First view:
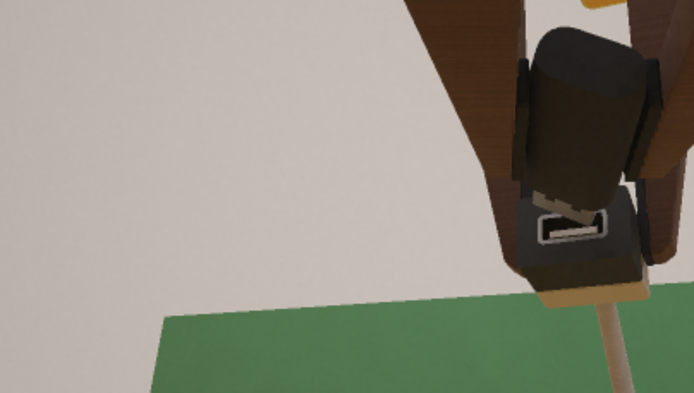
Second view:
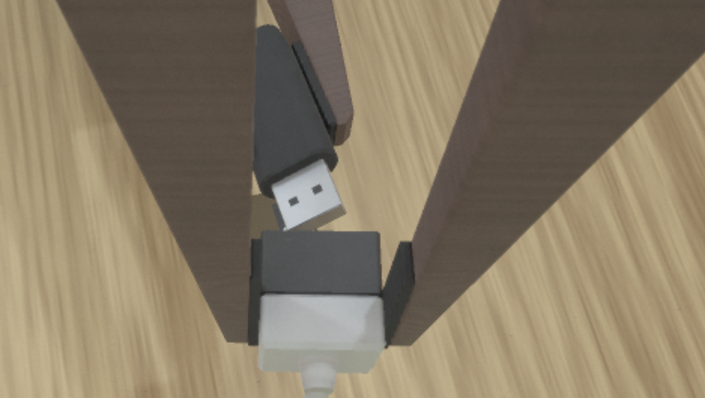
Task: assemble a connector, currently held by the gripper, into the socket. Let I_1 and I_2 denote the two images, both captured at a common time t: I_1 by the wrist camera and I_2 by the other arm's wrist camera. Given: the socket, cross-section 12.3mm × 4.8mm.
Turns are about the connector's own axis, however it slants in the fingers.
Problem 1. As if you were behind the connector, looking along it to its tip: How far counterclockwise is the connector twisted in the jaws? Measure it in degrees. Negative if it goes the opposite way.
-24
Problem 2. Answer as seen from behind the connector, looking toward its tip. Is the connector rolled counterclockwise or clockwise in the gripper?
clockwise
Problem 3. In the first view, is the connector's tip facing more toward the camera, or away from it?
away
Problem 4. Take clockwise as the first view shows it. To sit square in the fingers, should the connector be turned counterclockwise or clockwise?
counterclockwise
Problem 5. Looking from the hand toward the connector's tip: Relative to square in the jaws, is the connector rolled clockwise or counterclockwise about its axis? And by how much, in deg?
clockwise, 24°
